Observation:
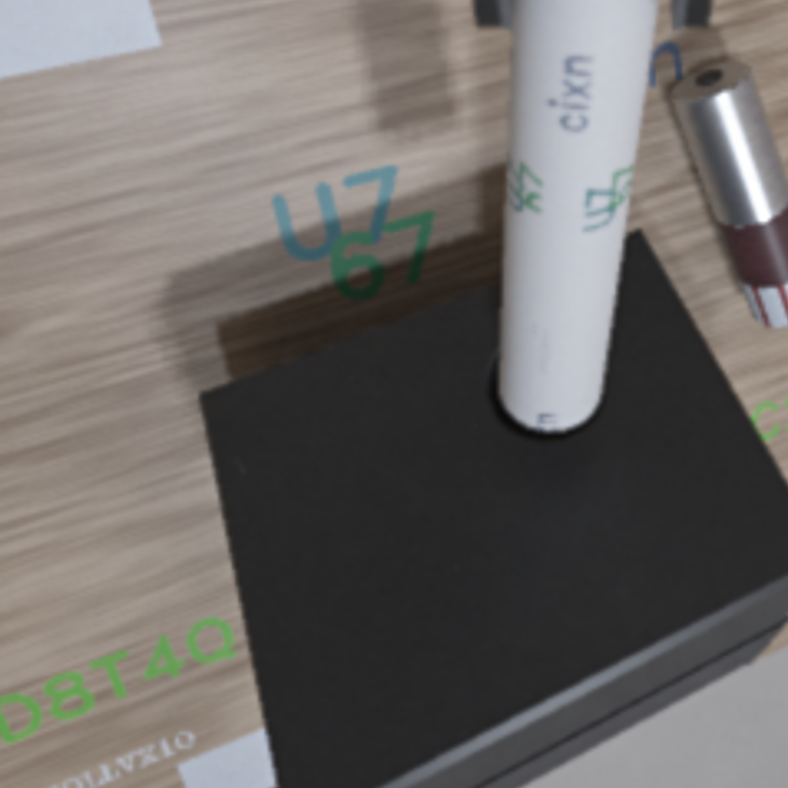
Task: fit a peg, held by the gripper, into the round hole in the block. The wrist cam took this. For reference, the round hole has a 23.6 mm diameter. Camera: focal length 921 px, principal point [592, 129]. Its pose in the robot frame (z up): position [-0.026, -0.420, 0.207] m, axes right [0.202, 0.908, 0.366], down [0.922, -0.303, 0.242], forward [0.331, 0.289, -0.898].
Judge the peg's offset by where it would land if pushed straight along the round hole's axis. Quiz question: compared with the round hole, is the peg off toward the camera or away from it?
Toward it
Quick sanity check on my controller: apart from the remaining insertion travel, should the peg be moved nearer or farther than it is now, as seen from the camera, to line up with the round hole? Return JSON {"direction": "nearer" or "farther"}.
{"direction": "farther"}
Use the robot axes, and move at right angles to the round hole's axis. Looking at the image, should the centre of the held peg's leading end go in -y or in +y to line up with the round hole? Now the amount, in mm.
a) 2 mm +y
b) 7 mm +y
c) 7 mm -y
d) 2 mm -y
a
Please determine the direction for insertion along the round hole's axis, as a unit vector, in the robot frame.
[0.83, 0.00, -0.55]
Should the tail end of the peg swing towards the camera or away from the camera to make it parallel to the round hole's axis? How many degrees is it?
towards, 11 degrees
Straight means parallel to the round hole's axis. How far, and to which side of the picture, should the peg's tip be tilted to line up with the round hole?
3° to the right
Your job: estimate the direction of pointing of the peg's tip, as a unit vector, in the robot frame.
[0.90, -0.13, -0.41]
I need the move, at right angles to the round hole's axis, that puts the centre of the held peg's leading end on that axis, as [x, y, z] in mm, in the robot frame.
[-3.9, 2.1, -5.9]
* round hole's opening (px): [546, 380]
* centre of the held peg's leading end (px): [550, 385]
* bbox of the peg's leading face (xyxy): [500, 344, 600, 429]
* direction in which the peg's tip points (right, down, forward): [-0.08, 0.77, 0.63]
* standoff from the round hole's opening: 15 mm
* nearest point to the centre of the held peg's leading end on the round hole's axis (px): [546, 348]
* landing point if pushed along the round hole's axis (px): [550, 416]
